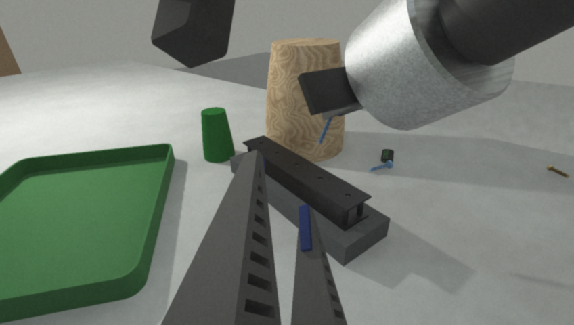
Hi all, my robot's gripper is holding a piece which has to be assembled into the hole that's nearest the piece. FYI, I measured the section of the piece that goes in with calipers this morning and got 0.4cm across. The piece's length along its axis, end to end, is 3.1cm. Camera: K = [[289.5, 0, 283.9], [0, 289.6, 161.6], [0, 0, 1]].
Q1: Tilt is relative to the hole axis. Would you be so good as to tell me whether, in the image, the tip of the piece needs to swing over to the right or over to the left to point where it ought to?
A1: It needs to swing 21° over to the right.
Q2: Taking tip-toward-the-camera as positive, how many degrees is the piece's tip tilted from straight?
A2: 16 degrees
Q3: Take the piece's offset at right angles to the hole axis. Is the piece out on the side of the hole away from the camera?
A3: Yes
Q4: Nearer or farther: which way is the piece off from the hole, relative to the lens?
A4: Farther
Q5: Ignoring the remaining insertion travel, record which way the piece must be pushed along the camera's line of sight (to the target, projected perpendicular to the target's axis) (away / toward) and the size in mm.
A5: Toward, 2.7 mm
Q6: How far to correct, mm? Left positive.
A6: -1.9 mm
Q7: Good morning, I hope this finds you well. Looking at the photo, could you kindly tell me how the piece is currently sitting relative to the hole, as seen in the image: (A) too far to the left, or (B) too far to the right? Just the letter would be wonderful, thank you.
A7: A
